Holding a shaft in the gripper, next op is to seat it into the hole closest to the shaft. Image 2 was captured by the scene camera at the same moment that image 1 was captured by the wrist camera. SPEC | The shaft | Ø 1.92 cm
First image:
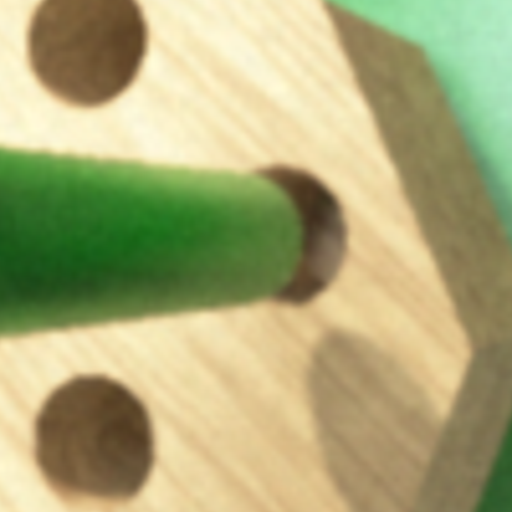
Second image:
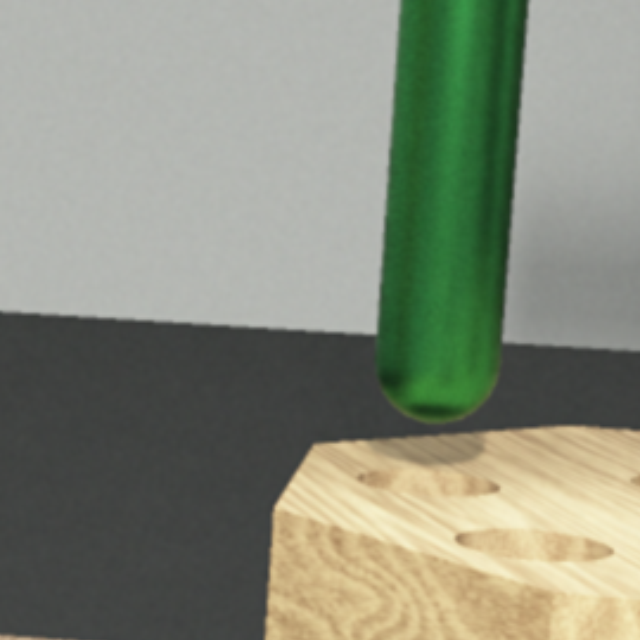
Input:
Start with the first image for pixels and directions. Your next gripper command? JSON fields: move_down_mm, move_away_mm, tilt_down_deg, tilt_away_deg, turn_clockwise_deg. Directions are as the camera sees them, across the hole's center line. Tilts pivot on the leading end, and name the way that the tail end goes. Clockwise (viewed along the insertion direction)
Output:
{"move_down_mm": -0.3, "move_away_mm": 0.1, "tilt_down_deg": 0, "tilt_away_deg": 0, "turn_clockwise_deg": 0}
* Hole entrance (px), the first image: (278, 236)
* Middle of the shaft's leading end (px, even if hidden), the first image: (257, 238)
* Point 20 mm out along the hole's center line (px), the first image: (230, 237)
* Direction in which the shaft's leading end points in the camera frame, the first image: [0.35, 0.02, 0.94]
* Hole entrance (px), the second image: (428, 483)
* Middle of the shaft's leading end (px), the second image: (432, 421)
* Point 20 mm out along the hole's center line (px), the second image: (438, 355)
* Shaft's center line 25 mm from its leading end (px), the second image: (444, 260)
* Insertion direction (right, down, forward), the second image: [-0.04, 0.98, 0.19]
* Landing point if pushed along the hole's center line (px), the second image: (428, 482)
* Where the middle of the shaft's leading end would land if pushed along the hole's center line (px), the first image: (279, 238)
